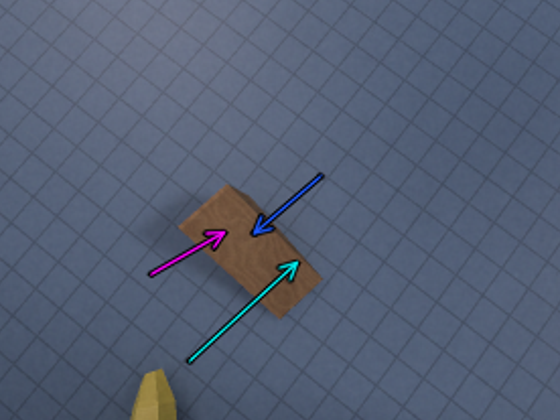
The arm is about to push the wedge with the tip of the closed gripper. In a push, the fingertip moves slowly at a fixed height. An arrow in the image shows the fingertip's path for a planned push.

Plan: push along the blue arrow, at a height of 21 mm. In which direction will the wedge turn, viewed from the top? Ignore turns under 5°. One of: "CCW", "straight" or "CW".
straight
